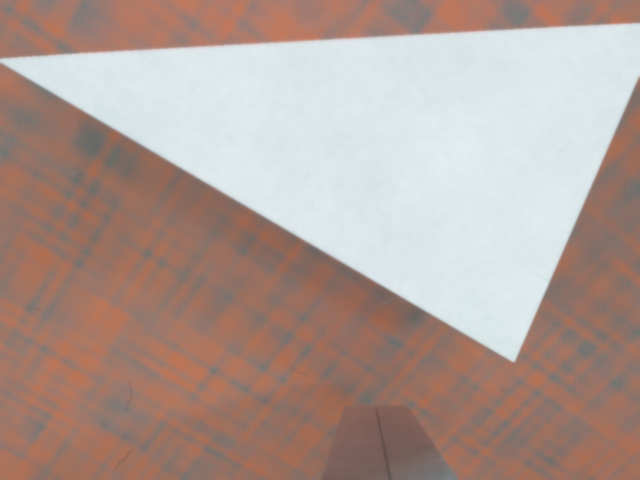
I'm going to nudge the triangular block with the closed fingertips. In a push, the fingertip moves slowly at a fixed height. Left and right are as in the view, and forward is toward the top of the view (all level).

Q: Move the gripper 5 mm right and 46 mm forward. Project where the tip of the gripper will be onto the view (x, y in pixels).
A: (412, 193)

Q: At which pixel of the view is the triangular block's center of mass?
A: (386, 145)

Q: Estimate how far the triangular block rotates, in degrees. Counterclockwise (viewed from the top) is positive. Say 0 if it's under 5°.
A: 29

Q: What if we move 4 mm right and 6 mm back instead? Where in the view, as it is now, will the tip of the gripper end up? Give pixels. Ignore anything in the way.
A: (392, 455)
